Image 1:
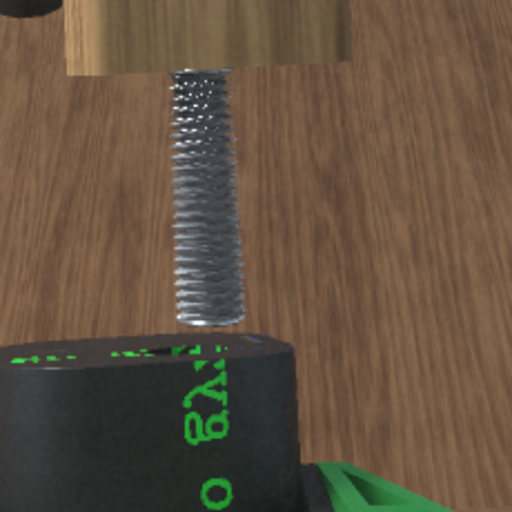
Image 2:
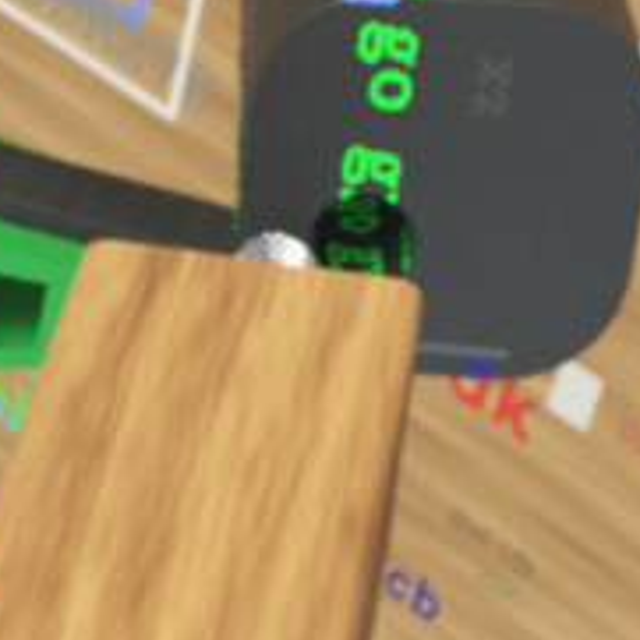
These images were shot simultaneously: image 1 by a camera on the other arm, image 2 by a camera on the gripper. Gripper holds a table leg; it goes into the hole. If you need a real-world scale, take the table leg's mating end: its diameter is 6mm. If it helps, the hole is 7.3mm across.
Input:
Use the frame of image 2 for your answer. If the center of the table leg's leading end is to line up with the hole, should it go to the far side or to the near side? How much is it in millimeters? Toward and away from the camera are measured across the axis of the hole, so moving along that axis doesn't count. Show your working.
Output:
Image 2: tip at (275, 273), hole at (362, 243)
Image 1: tip at (211, 320), hole at (185, 350)
Let g be the gap along the axis, d the offset away from image 2's camera, and s the offset to the right in image 2
s ≈ -5.9 mm
In image 2 it looks 1.5 mm out along the axis: 0.42 g + 0.91 d + 0.03 s = 1.5
In image 1 it looks 2.4 mm out along the axis: 1.0 g + 0.03 d + 0.09 s = 2.4
Solving: g = 2.9 mm, d = 0.5 mm
Final answer: near side, 0.5 mm
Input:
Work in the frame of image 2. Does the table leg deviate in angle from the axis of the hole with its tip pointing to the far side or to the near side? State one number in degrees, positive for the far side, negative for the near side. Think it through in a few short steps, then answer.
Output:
Tip at (275, 273)
30 mm back along its center line: (220, 479)
If it were straight, that would be at (276, 492)
The difference has a component of 13.7 px to the near side
At about 14.75 px/mm, that's 13.7 / 14.75 = 0.9 mm
Its tail end leans asin(0.9 / 30) = 2° that way, so its tip points to the far side
Final answer: 2
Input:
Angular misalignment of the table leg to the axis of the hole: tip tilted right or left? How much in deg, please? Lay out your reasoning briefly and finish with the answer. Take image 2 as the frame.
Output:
Tip at (275, 273)
30 mm back along its center line: (220, 479)
If it were straight, that would be at (276, 492)
The difference has a component of 55.8 px left
At about 16.9 px/mm, that's 55.8 / 16.9 = 3.3 mm
Its tail end leans asin(3.3 / 30) = 6° that way, so its tip points right
Final answer: right, 6 degrees
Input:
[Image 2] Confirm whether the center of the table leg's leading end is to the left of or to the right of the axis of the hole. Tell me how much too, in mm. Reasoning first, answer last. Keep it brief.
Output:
Tip at (275, 273), hole at (362, 243)
Gap along the axis ≈ 2.9 mm
Pushed straight in, it lands at (275, 254)
Its miss has a component of 86.9 px left
Scale that way ≈ 14.63 px/mm
Offset = 86.9 / 14.63 = 5.9 mm
Final answer: left, 5.9 mm
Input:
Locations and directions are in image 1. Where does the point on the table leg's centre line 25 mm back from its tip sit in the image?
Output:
(197, 24)
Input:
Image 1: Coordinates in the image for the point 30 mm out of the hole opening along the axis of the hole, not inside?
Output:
(168, 14)
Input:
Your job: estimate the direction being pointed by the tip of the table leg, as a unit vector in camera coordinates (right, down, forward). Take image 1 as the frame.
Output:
[0.06, 0.99, 0.11]
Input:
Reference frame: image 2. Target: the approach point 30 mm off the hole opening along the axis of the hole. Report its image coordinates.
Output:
(375, 456)
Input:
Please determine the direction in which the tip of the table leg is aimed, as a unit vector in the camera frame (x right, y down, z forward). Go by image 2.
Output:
[0.15, -0.53, 0.83]
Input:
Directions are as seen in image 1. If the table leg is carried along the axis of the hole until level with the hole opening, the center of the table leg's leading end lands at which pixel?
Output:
(213, 355)
